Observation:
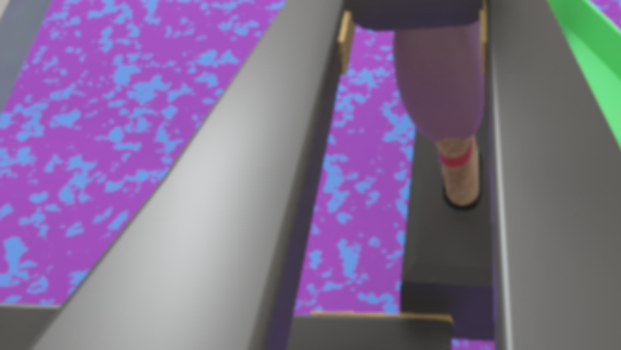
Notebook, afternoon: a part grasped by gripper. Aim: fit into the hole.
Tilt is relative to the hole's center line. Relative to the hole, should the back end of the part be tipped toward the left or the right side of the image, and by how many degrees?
Toward the right side, 10.1 degrees

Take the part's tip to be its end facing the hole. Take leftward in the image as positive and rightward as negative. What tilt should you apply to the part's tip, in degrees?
10.1°
